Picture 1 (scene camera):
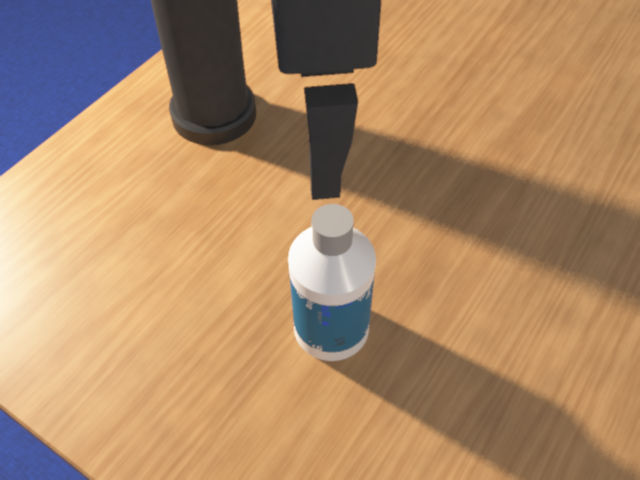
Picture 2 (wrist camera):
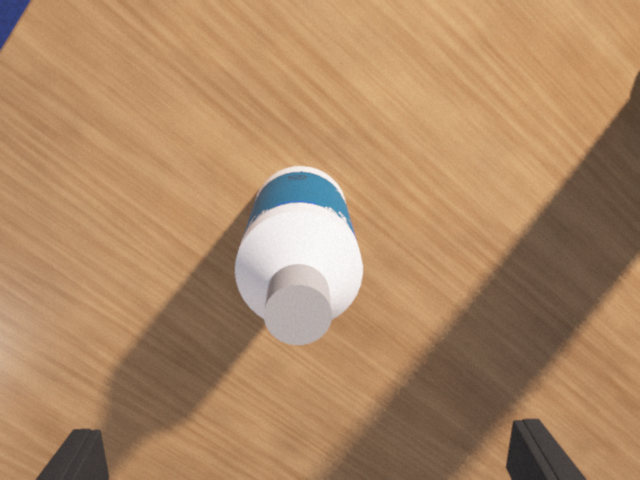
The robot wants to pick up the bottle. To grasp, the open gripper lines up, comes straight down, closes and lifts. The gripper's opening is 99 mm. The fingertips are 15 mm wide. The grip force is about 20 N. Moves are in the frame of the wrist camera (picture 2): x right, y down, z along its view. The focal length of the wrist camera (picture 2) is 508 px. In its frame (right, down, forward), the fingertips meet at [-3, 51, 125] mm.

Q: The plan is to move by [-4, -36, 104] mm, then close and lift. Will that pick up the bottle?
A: Yes

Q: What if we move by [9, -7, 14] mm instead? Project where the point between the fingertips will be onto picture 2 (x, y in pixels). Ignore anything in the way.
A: [342, 402]

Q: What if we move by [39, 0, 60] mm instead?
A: [418, 380]

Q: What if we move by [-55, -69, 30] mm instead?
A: [132, 181]

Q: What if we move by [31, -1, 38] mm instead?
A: [407, 396]

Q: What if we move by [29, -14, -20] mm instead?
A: [445, 420]

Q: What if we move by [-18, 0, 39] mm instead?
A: [257, 398]

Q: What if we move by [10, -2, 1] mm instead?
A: [348, 439]
